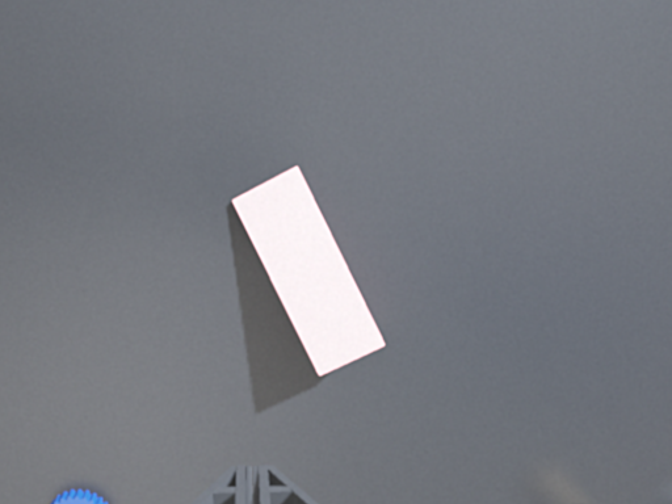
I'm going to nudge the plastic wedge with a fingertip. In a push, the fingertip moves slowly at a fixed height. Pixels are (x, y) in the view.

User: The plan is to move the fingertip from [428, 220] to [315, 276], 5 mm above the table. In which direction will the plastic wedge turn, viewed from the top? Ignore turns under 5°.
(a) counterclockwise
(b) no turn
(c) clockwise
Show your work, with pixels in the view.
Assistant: In the view, it goes mostly left.
The center of mass is at [318, 291].
The push's line passes above the center of mass.
Pushing left, above the center of mass, turns it counterclockwise.
Answer: a
